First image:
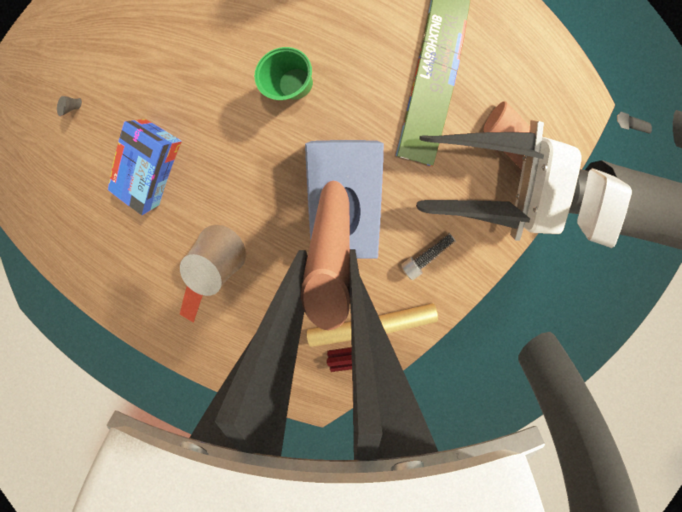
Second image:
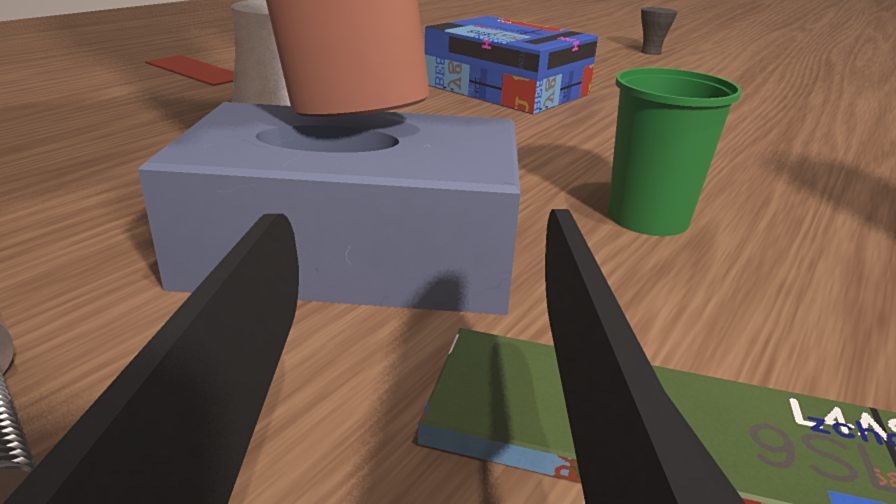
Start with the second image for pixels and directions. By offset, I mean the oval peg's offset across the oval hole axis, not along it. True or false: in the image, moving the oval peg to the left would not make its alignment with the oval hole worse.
True
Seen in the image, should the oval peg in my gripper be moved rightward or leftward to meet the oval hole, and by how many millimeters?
Leftward, 8.8 mm
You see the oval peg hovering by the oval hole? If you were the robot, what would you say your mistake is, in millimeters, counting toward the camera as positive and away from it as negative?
-6.2 mm
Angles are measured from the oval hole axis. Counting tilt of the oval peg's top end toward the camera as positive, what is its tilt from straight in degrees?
-2°
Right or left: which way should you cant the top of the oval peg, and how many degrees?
Right, 9 degrees
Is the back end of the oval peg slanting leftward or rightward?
It slants leftward.
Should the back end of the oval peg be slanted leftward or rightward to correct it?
It should be slanted rightward.
